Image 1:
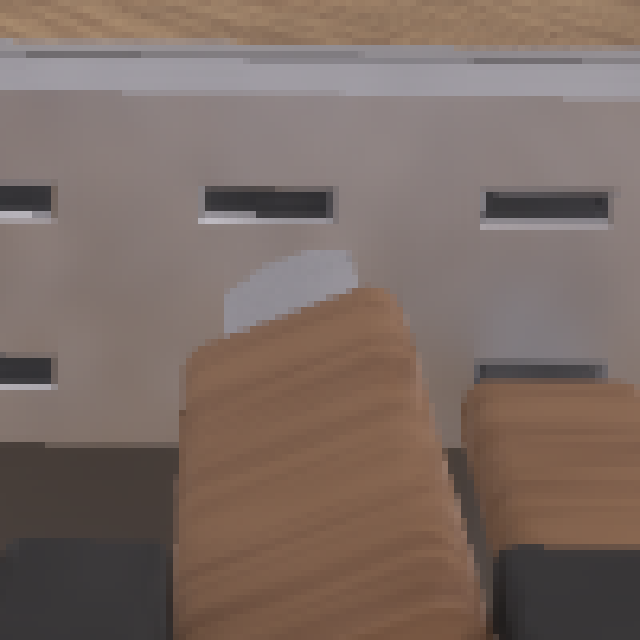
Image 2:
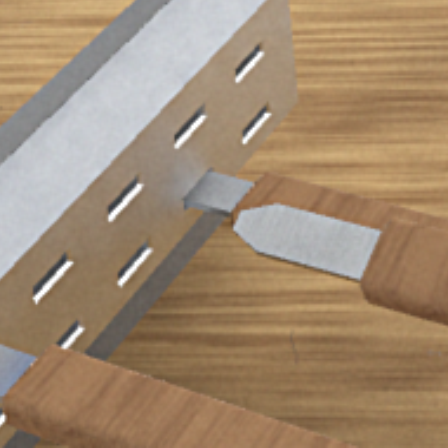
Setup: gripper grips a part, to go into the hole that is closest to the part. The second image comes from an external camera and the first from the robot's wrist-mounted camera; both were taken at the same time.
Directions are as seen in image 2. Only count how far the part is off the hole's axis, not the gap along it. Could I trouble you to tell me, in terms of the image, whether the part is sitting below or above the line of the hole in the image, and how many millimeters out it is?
Above, 1.6 mm

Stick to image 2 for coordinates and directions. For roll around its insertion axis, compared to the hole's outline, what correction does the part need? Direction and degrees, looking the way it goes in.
Clockwise 21.4°

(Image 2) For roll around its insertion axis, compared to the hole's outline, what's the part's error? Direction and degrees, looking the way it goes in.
Counterclockwise 21.4°

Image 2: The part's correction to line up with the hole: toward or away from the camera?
Toward
